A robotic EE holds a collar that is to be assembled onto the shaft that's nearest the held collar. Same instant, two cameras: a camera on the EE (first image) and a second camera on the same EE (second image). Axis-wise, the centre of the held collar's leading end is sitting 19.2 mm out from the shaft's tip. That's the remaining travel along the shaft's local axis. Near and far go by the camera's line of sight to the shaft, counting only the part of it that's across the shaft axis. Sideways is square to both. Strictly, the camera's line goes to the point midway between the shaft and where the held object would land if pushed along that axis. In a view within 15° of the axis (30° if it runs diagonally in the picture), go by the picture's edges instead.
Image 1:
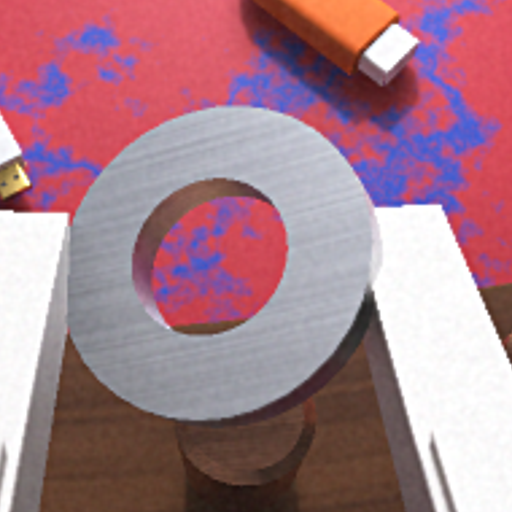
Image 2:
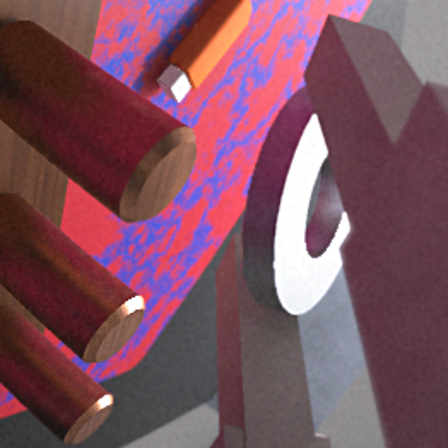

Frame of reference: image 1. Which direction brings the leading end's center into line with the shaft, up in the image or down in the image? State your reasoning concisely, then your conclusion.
Leading end at [225, 270], shaft at [245, 414]
Gap along the axis ≈ 19.2 mm
Pushed straight on, it lands at [225, 312]
Its miss has a component of 101.0 px up in the image
Scale that way ≈ 6.3 px/mm
Offset = 101.0 / 6.3 = 16.0 mm
=> Down

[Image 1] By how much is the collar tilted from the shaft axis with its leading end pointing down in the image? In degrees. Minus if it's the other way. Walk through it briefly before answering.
Leading end at [225, 270]
10 mm back along its center line: [196, 245]
If it were straight, that would be at [225, 243]
The difference has a component of 2.4 px down in the image
At about 7.28 px/mm, that's 2.4 / 7.28 = 0.3 mm
Its back end leans asin(0.3 / 10) = 2° that way, so its leading end points up in the image
=> -2

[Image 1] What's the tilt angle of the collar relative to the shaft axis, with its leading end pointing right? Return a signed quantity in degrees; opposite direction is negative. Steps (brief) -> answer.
Leading end at [225, 270]
10 mm back along its center line: [196, 245]
If it were straight, that would be at [225, 243]
The difference has a component of 29.4 px left
At about 7.94 px/mm, that's 29.4 / 7.94 = 3.7 mm
Its back end leans asin(3.7 / 10) = 22° that way, so its leading end points right
=> +22

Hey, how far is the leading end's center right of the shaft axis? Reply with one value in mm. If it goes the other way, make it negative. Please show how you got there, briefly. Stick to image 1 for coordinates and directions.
Leading end at [225, 270], shaft at [245, 414]
Gap along the axis ≈ 19.2 mm
Pushed straight on, it lands at [225, 312]
Its miss has a component of 24.0 px left
Scale that way ≈ 6.72 px/mm
Offset = 24.0 / 6.72 = 3.6 mm
=> -3.6
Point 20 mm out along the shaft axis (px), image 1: [248, 383]
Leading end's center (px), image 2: [298, 195]
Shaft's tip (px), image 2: [167, 182]
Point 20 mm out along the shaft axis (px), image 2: [256, 243]
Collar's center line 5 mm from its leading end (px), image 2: [321, 201]
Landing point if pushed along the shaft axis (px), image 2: [218, 144]
